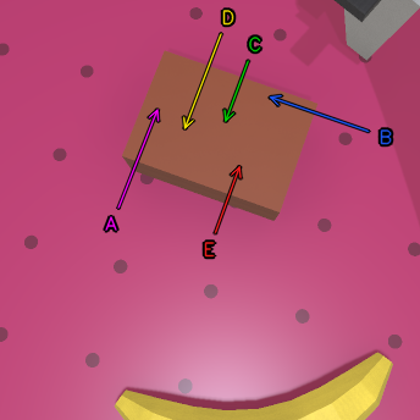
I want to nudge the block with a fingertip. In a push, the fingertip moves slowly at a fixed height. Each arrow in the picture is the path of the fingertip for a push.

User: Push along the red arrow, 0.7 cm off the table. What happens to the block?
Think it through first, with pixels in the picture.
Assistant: The push goes from (215, 233) to (239, 167).
In the picture, it goes mostly up.
The center of mass is at (220, 138).
The push's line passes right of the center of mass.
Pushing up, right of the center of mass, turns it counterclockwise.
Answer: It slides, and turns counterclockwise by about 20° (seen from above).
